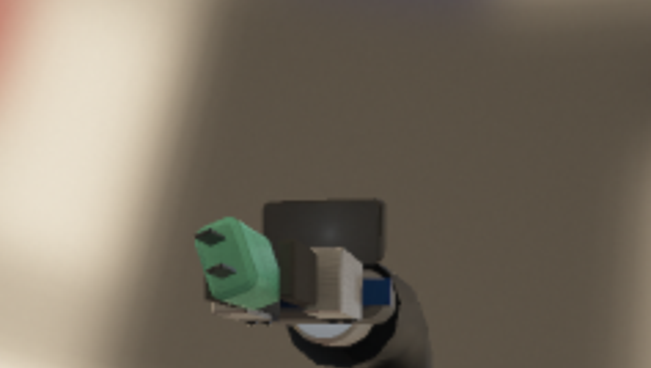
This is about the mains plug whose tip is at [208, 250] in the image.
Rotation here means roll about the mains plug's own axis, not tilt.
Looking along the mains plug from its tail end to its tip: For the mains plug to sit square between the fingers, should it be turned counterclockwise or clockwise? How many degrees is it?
Counterclockwise, 20°
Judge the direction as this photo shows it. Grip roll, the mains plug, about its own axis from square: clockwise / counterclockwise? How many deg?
Counterclockwise, 20°
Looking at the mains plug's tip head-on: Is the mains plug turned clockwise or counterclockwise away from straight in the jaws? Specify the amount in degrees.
Counterclockwise, 20°
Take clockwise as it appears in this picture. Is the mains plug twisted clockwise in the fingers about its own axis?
No
